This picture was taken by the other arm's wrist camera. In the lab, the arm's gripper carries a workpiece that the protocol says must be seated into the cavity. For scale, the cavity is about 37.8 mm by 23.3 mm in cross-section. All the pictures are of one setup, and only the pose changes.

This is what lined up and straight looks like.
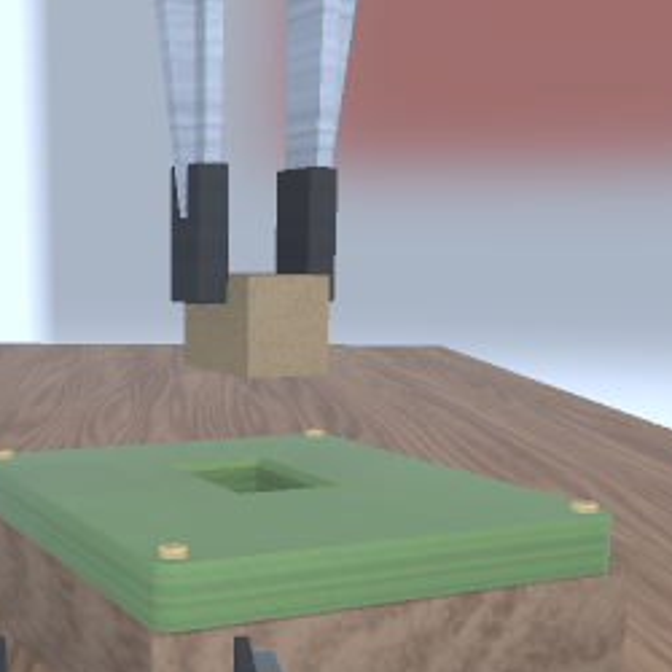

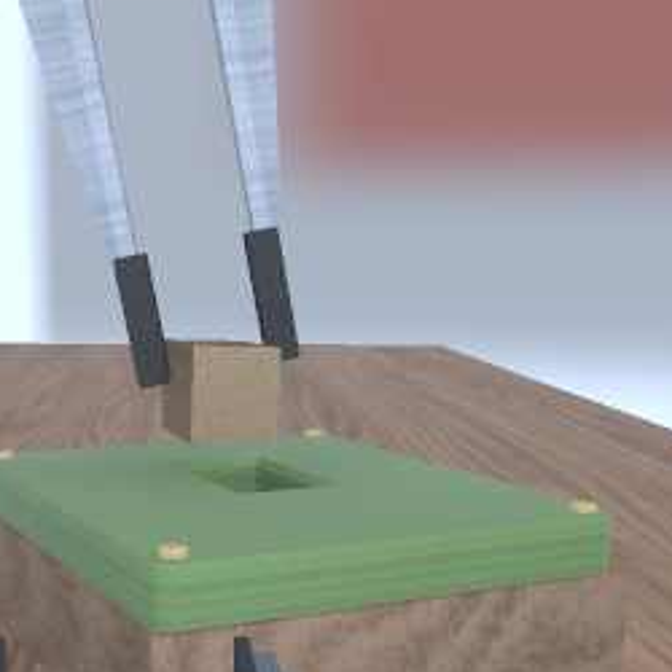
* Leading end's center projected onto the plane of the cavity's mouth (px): (215, 471)
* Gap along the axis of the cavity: 9 mm

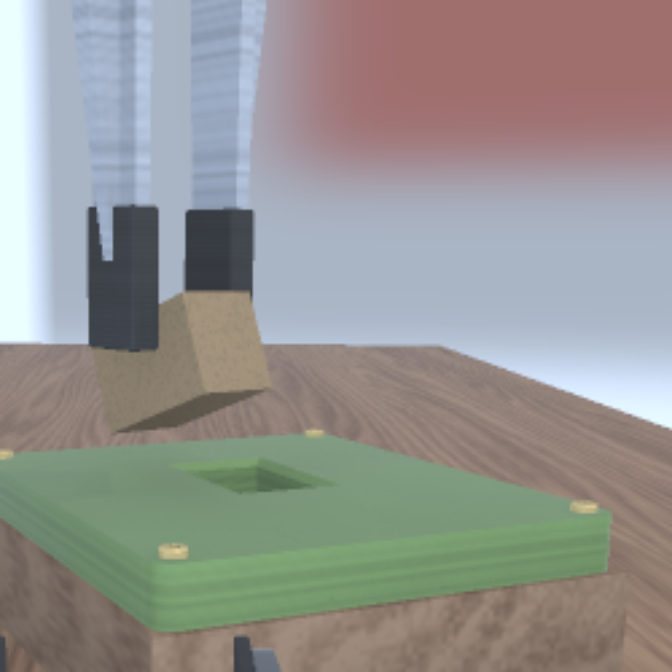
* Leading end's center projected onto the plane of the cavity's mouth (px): (189, 485)
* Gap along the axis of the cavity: 18 mm
